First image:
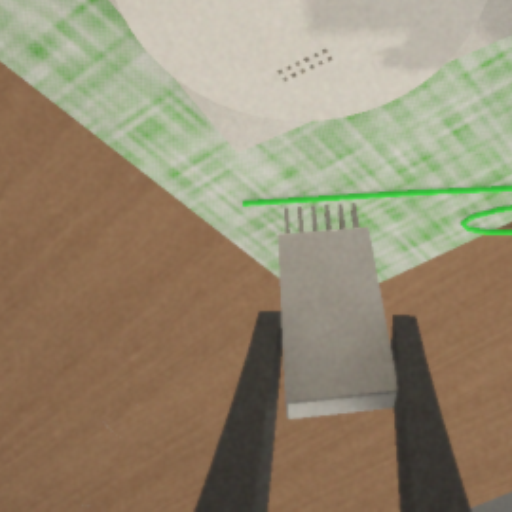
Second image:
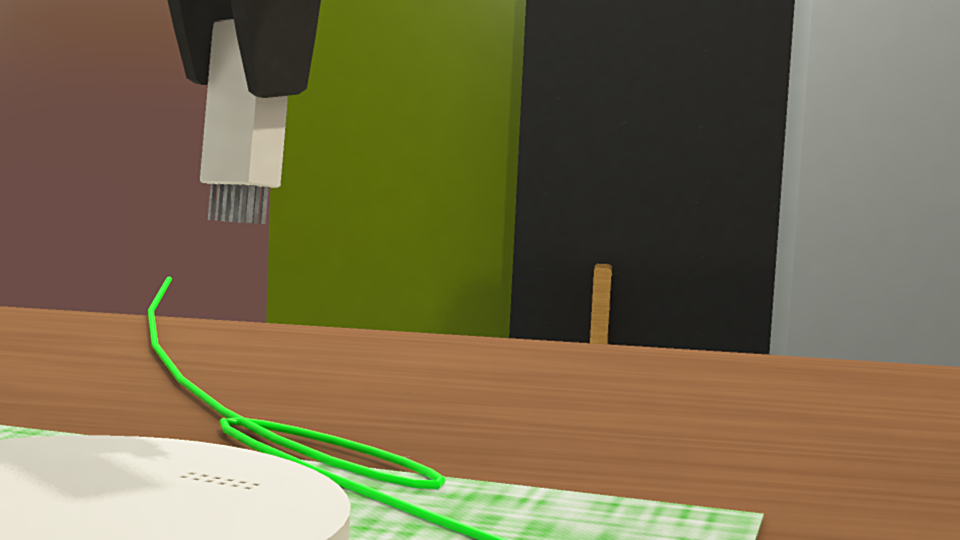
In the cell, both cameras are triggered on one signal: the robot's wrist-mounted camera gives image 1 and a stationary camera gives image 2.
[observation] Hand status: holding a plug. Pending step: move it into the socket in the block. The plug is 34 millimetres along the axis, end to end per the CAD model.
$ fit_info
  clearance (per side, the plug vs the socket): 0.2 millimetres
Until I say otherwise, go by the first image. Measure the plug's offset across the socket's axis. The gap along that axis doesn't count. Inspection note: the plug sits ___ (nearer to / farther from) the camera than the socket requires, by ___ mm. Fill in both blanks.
Farther from, 3.5 mm
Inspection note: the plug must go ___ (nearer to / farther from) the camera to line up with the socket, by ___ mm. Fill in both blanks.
Nearer to, 3.5 mm
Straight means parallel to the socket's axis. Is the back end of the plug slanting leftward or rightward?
It slants rightward.
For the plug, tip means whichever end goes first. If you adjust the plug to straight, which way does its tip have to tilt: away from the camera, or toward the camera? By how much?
Away from the camera, 6 degrees
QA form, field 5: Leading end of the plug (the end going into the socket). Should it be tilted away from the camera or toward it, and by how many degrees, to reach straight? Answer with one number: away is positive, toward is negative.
6°
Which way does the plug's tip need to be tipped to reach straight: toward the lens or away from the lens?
Away from the lens, by 6°.
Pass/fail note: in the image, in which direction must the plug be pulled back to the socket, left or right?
Left
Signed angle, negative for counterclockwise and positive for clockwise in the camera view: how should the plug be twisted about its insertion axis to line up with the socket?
-28°
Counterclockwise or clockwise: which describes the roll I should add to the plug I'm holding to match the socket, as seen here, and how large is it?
Counterclockwise, 28°.
